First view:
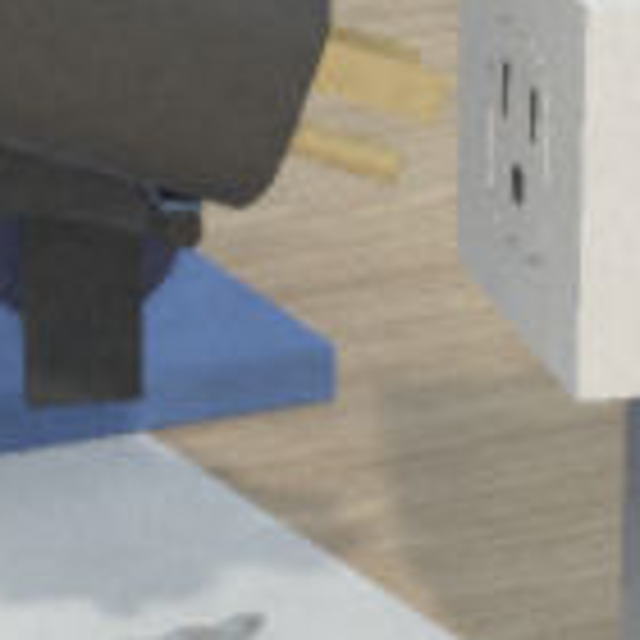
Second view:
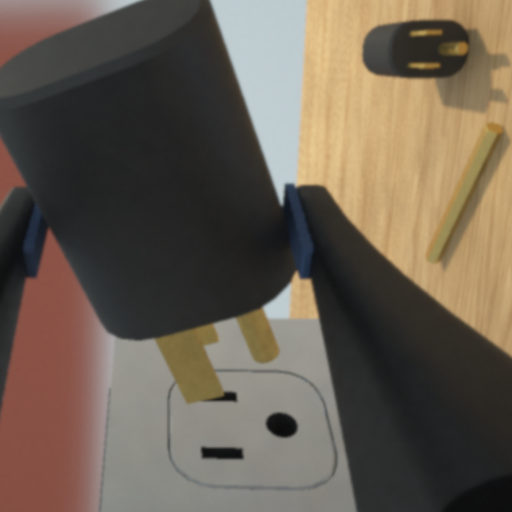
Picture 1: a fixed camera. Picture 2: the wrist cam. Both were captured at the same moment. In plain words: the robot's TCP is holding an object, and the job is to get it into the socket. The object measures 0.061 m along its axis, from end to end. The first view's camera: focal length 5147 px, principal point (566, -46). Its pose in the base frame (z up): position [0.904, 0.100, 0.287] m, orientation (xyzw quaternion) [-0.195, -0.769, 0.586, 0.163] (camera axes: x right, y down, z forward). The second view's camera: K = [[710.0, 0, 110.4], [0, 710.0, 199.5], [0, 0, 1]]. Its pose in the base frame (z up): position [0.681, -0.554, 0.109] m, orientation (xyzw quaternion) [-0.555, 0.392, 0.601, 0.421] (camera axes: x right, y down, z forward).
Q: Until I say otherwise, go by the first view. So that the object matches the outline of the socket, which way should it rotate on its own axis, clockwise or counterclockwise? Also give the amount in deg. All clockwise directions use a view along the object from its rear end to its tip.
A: 0 degrees
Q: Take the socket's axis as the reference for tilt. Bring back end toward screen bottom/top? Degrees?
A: Toward screen bottom, 19°
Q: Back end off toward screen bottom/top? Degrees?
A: Toward screen top, 19°
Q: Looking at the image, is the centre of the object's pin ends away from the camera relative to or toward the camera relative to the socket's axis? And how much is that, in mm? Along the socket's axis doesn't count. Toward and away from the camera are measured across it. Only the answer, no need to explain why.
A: 2 mm toward
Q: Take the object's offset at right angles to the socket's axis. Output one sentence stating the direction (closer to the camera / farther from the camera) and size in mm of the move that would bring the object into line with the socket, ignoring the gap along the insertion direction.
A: Move it 2 mm farther from the camera.
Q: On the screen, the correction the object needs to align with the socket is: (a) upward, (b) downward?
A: (b) downward
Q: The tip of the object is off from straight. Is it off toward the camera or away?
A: away
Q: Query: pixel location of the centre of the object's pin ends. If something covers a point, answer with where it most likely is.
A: (413, 124)
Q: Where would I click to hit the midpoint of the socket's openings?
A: (518, 140)
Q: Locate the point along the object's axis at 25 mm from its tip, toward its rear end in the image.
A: (232, 70)
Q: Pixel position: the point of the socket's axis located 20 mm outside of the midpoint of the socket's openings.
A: (365, 150)
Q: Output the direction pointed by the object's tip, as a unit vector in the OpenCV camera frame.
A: [0.88, 0.28, 0.38]
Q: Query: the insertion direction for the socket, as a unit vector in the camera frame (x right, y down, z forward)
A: [0.96, -0.05, 0.28]
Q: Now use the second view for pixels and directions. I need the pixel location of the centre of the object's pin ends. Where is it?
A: (232, 363)
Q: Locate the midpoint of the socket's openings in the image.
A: (248, 424)
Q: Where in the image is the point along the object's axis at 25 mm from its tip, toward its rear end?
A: (183, 250)
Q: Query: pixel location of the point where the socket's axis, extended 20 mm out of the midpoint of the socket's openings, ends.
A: (255, 342)
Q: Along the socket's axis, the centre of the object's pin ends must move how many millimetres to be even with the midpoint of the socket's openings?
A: 14 mm
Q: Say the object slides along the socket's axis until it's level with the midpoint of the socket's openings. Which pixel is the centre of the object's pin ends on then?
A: (229, 419)
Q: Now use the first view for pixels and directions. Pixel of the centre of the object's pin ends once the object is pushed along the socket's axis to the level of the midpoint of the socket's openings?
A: (521, 117)
